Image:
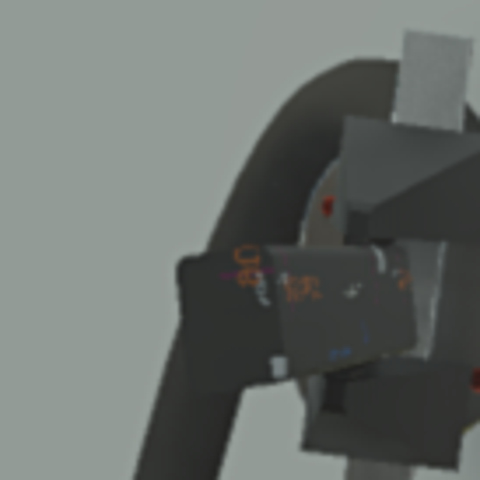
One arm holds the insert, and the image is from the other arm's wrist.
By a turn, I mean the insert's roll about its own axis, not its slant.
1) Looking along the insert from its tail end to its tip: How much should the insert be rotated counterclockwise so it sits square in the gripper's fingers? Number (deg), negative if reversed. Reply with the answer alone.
15

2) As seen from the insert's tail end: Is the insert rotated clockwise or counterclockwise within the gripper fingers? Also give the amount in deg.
clockwise, 15°
